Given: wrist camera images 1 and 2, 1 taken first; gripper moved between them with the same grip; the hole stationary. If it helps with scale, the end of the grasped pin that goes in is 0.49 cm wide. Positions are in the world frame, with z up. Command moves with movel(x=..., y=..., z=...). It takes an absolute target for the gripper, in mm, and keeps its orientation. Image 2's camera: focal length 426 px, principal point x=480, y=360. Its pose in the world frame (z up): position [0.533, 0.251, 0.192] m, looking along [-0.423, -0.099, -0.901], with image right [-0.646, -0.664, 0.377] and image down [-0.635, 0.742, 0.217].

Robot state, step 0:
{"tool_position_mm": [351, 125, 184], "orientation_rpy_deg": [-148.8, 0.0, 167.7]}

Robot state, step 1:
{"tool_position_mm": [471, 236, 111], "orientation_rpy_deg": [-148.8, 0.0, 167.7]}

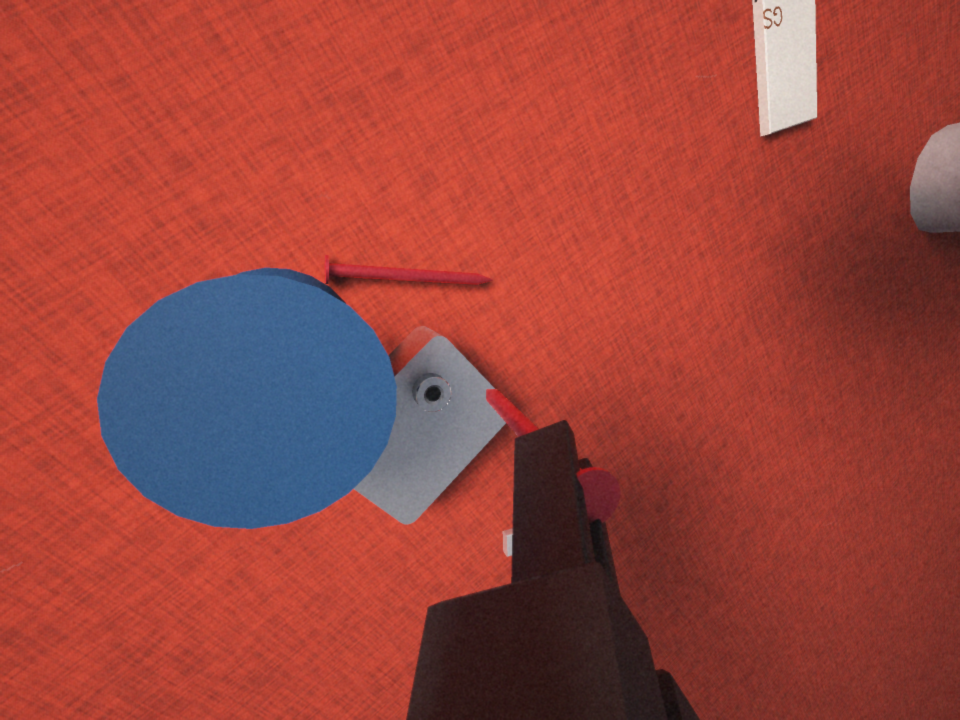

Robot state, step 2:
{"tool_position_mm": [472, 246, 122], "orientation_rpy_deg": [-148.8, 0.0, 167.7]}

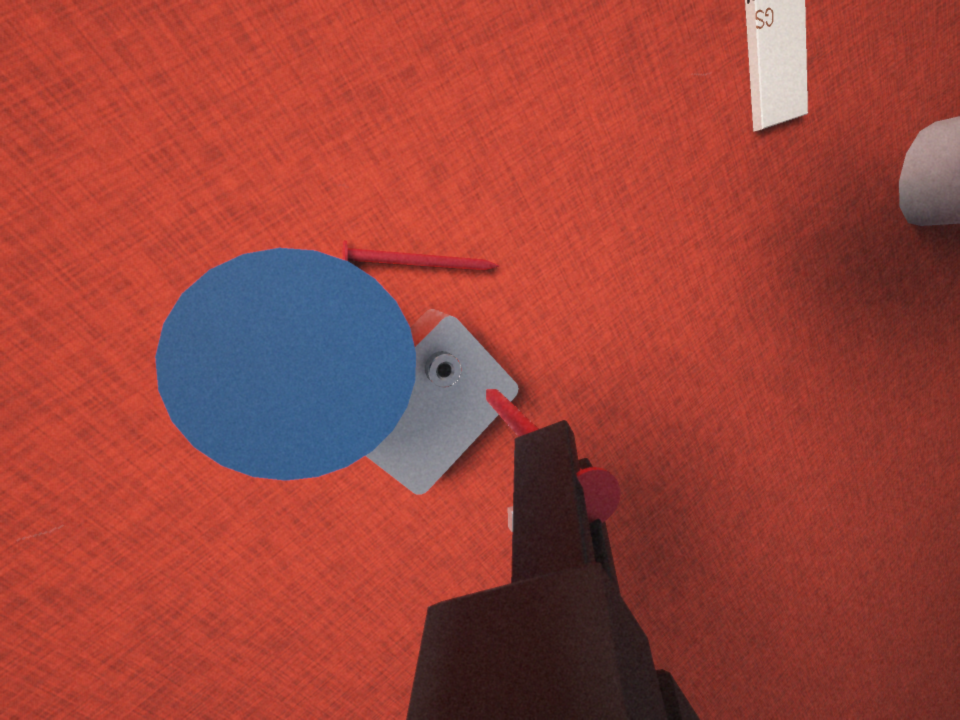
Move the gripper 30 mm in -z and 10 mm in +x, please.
movel(x=482, y=246, z=92)
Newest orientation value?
[-148.8, 0.0, 167.7]
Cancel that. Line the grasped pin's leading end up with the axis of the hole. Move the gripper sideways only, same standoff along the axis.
movel(x=472, y=250, z=122)
